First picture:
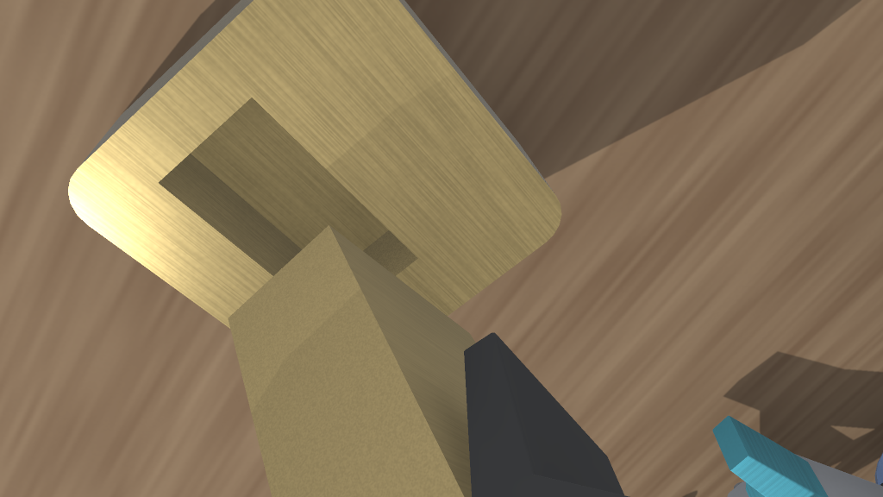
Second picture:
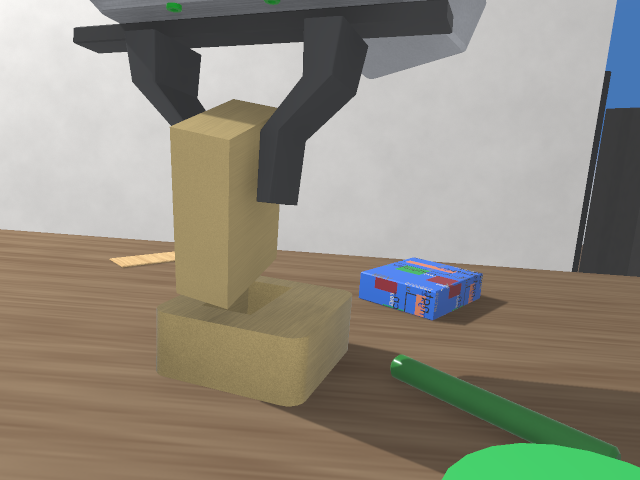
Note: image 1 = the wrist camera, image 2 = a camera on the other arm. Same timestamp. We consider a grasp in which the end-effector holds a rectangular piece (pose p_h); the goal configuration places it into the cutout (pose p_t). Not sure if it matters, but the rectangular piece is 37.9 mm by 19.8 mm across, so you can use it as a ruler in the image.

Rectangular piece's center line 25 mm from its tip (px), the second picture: (230, 212)
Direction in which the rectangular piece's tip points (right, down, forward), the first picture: [-0.40, -0.57, 0.72]
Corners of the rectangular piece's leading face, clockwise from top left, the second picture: (176, 293), (231, 245), (276, 258), (227, 309)
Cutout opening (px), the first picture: (296, 223)
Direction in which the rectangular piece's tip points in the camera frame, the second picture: [-0.09, 0.87, 0.48]
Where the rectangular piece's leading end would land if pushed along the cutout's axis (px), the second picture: (228, 307)
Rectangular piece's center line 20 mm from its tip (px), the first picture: (408, 423)
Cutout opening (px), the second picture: (249, 295)
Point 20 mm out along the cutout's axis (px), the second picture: (252, 246)

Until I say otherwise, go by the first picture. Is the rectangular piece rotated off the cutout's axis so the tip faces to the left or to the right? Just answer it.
Left

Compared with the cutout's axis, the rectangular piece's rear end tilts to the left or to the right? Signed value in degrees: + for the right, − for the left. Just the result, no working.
15
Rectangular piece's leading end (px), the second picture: (229, 274)

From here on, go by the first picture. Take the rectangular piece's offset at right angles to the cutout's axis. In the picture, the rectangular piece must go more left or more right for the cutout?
More left

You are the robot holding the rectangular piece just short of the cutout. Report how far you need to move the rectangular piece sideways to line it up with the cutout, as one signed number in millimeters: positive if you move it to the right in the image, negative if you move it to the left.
-10.3 mm
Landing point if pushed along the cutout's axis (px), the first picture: (359, 283)
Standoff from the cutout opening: 12.4 mm
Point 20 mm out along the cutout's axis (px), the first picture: (291, 291)
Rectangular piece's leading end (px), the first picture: (362, 326)

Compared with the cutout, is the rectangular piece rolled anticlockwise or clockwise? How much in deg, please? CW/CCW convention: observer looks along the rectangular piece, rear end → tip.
0 degrees

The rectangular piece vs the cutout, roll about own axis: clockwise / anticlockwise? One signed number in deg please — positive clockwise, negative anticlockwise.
0

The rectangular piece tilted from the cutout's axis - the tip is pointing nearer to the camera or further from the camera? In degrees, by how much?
Nearer, 7 degrees

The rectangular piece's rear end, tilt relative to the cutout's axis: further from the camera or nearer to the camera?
Further

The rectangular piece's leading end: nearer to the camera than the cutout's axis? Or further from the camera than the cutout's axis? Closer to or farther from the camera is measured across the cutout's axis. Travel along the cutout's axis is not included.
Further

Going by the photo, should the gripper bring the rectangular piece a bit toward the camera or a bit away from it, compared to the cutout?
A bit toward the camera, 12.2 mm.

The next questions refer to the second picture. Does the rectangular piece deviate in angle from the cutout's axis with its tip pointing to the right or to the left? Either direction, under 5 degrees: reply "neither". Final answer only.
neither

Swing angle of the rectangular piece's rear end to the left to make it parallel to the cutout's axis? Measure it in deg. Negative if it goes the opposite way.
-1

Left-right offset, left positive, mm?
7.9 mm

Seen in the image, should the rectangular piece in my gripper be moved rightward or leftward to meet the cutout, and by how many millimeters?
Rightward, 7.9 mm
